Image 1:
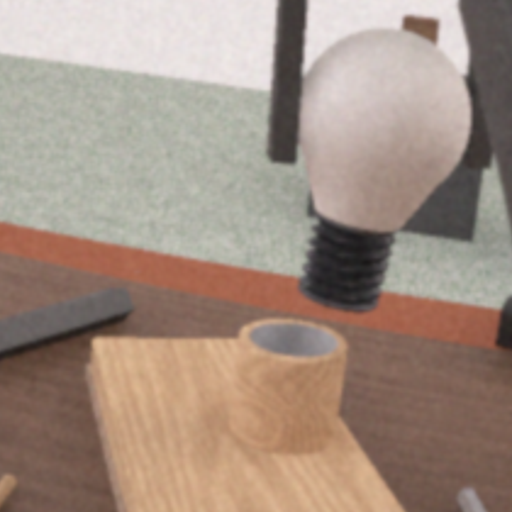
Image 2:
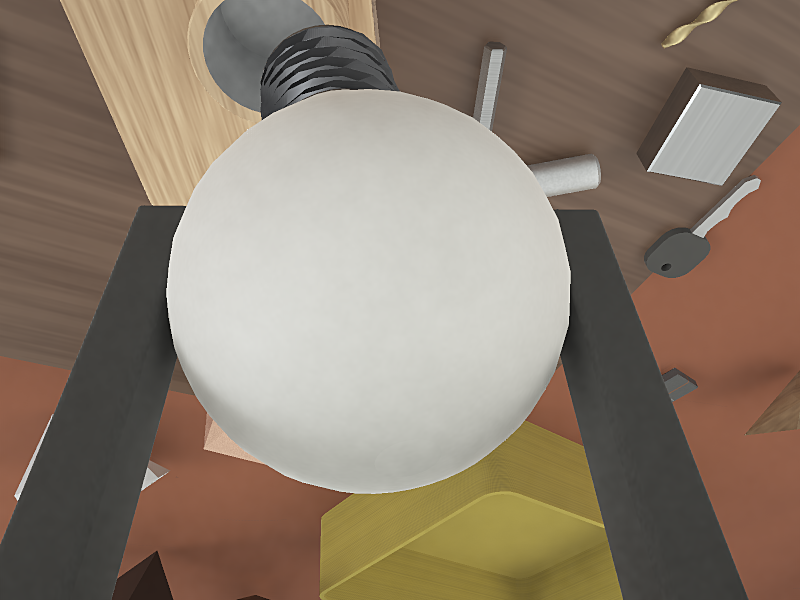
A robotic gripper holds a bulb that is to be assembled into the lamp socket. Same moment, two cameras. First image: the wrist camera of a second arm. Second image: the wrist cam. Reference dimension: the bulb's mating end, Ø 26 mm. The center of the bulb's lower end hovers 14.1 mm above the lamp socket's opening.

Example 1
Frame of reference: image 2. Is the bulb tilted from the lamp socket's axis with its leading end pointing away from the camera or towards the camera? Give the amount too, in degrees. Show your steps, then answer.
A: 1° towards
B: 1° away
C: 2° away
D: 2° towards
Leading end at x=326, y=87
50 mm back along its center line: x=363, y=257
If it were straight, that would be at x=321, y=261
The difference has a component of 7.3 px towards the camera
At about 5.33 px/mm, that's 7.3 / 5.33 = 1.4 mm
Its rear end leans asin(1.4 / 50) = 2° that way, so its leading end points away from the camera
Final answer: C
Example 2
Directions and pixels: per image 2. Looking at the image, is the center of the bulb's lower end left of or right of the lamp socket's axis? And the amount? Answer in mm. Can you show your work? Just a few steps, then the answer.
Leading end at x=326, y=87, lamp socket at x=269, y=55
Gap along the axis ≈ 14.1 mm
Pushed straight in, it lands at x=327, y=55
Its miss has a component of 57.4 px right
Scale that way ≈ 4.9 px/mm
Offset = 57.4 / 4.9 = 11.7 mm
Final answer: 11.7 mm right
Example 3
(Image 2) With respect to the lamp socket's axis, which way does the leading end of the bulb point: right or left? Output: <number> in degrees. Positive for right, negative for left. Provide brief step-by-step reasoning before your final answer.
Leading end at x=326, y=87
50 mm back along its center line: x=363, y=257
If it were straight, that would be at x=321, y=261
The difference has a component of 41.9 px right
At about 7.12 px/mm, that's 41.9 / 7.12 = 5.9 mm
Its rear end leans asin(5.9 / 50) = 7° that way, so its leading end points left
Final answer: -7
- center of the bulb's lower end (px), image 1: x=337, y=297
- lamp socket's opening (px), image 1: x=293, y=339
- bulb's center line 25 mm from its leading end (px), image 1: x=357, y=219
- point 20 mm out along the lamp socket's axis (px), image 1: x=300, y=277
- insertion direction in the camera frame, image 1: [-0.10, 0.98, 0.15]
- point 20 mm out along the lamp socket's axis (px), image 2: x=261, y=104
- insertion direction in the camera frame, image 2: [-0.06, -0.72, 0.70]
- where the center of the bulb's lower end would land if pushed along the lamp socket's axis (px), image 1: x=331, y=340
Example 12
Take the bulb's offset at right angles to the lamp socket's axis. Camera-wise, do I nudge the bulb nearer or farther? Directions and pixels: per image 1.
nearer
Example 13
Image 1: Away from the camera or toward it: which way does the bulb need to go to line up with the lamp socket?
toward
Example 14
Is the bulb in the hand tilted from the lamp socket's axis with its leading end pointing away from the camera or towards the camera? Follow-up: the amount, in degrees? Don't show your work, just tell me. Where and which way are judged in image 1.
2° towards
